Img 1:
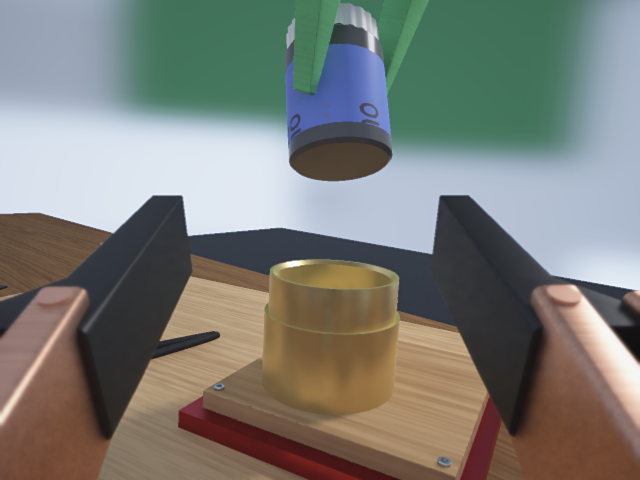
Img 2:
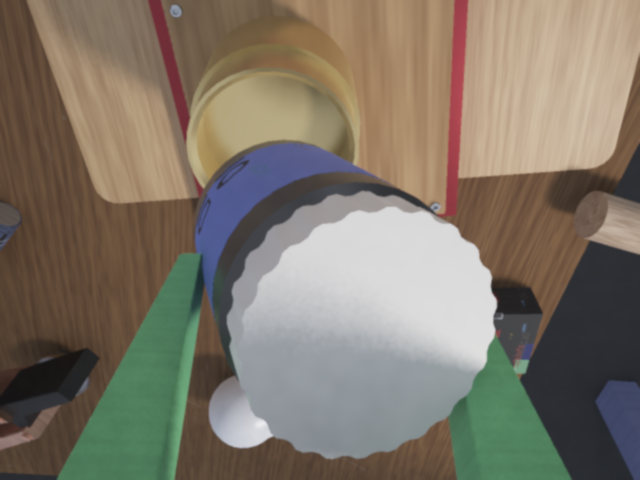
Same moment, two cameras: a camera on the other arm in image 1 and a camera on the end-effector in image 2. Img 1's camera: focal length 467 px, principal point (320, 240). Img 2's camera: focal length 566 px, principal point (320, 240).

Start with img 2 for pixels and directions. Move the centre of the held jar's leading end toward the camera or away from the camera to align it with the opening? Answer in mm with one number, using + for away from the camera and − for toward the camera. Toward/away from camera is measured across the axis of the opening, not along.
4.0
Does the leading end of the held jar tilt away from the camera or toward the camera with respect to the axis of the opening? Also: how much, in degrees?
away, 20°
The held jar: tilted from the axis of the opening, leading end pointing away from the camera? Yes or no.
yes
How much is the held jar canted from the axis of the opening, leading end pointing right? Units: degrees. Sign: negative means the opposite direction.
-13
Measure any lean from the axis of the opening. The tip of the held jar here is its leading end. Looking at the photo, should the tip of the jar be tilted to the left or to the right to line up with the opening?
To the right.
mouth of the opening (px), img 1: (334, 272)
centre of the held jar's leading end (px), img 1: (340, 163)
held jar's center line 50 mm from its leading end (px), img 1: (334, 75)
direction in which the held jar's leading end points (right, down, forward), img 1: [0.05, 0.97, -0.24]
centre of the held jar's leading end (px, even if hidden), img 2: (281, 226)
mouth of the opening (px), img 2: (273, 151)
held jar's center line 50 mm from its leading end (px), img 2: (333, 289)
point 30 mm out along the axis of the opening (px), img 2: (268, 193)
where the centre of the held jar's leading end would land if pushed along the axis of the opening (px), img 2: (287, 143)
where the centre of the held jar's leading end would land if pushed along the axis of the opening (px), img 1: (334, 269)
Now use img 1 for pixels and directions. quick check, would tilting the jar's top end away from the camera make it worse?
yes
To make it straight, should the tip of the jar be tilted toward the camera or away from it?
The tip should be tilted 23° away from the camera.
